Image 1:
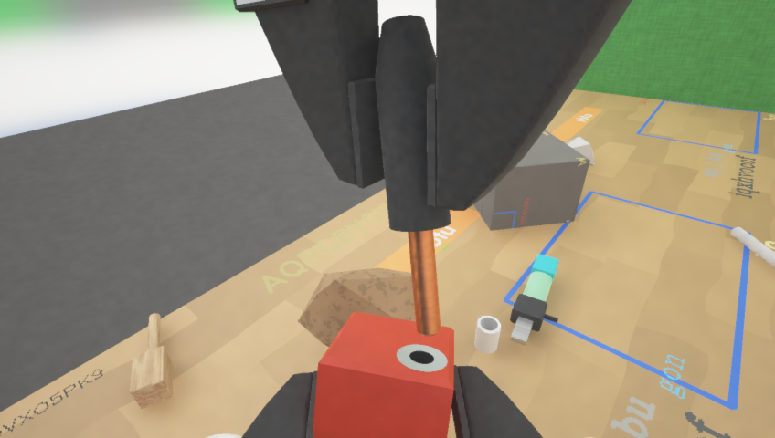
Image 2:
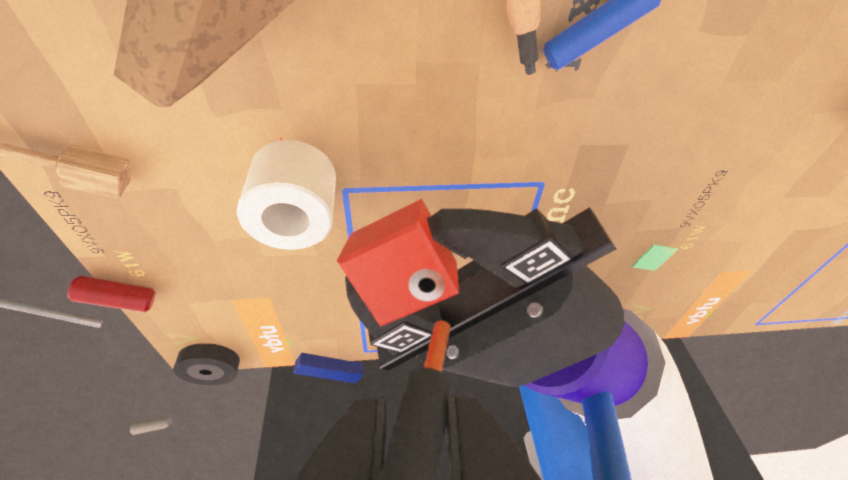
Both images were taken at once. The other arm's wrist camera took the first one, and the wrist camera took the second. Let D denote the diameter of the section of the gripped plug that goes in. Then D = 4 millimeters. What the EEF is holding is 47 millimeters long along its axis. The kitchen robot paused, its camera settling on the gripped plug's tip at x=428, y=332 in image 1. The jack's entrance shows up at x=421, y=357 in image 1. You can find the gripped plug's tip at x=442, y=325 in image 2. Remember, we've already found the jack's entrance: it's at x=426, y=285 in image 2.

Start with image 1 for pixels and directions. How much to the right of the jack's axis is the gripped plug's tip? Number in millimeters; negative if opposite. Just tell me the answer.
0.7
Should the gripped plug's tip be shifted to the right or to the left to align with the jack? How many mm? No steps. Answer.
0.7 mm left
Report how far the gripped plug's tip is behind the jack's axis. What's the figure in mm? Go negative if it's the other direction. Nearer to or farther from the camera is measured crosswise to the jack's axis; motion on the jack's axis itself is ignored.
-7.5
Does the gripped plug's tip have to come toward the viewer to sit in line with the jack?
No
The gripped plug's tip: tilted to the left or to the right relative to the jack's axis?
Right
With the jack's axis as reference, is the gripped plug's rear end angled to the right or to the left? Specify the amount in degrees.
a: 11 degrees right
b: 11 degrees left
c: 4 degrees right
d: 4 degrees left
b
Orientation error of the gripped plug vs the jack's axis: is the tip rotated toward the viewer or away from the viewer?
Away
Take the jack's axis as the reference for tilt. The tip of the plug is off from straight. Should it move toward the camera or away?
toward
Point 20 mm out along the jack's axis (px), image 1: x=434, y=254
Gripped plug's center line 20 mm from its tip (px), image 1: x=418, y=212
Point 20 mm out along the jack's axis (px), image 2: x=423, y=331
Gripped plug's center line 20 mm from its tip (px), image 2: x=427, y=391
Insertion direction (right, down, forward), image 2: [0.04, -0.40, 0.91]
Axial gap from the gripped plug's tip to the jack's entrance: 8.7 mm
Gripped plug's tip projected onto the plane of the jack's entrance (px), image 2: x=442, y=305
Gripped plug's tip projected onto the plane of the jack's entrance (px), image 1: x=423, y=380
